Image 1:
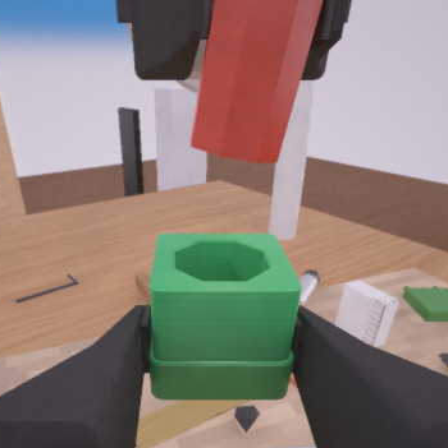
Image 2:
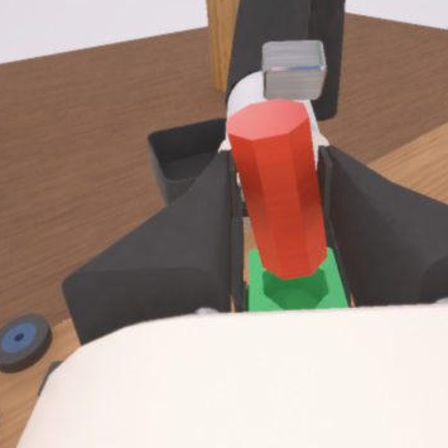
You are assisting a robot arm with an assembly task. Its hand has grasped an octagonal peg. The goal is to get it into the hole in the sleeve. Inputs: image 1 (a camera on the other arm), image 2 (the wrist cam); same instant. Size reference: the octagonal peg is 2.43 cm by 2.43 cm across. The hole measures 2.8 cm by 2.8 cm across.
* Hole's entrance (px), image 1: (220, 258)
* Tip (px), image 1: (232, 151)
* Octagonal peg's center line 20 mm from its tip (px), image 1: (250, 70)
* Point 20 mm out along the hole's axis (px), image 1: (224, 191)
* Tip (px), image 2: (293, 251)
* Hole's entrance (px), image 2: (294, 281)
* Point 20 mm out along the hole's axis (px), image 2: (296, 247)
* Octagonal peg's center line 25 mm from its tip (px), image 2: (282, 200)
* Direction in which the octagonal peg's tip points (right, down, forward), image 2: [0.20, 0.85, 0.50]
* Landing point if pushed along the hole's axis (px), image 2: (291, 301)
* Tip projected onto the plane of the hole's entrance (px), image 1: (226, 244)

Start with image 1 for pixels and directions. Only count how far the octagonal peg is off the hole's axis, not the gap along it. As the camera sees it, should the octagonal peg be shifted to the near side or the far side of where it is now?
the near side

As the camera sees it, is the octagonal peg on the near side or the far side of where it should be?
the far side

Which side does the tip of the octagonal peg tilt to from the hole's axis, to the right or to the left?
Left

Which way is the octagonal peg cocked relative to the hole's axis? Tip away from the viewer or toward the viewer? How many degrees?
2° toward

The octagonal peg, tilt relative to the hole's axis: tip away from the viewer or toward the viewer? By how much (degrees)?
2° toward

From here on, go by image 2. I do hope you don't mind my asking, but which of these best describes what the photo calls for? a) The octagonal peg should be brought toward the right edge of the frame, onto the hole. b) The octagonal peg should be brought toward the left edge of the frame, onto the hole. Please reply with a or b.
a
